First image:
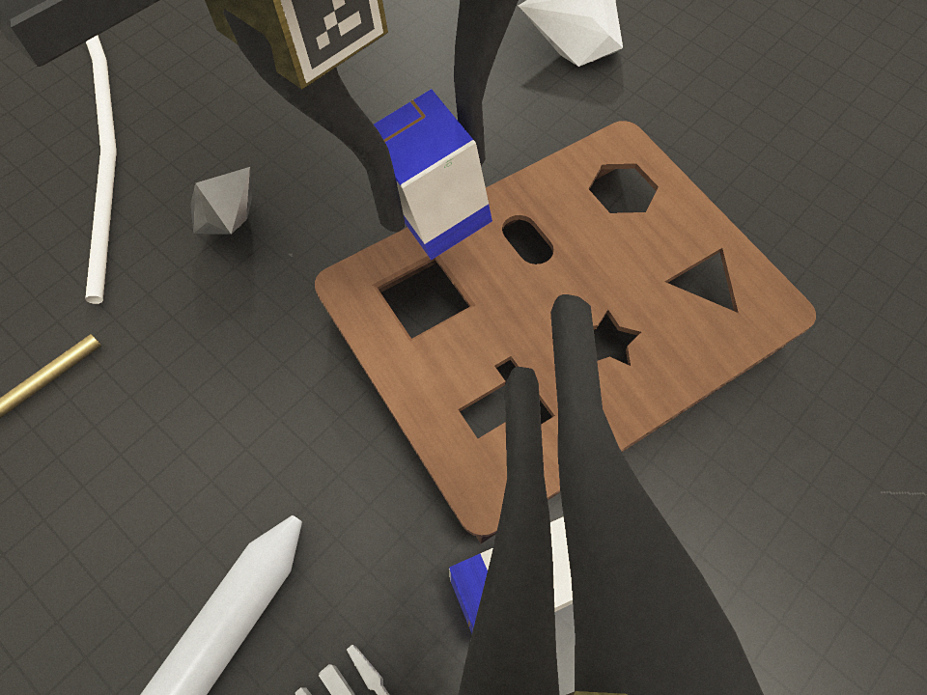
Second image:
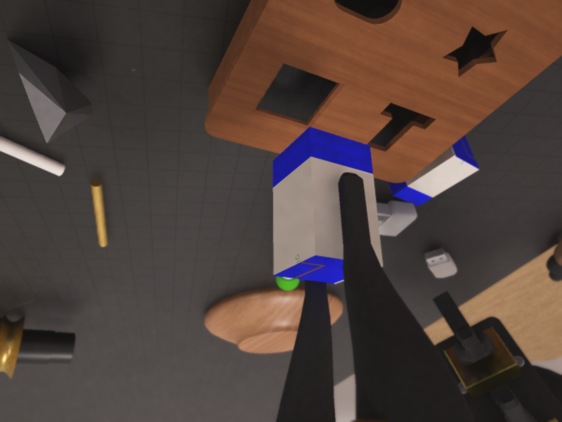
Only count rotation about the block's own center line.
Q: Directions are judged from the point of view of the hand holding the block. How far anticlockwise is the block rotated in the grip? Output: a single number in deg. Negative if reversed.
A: -14
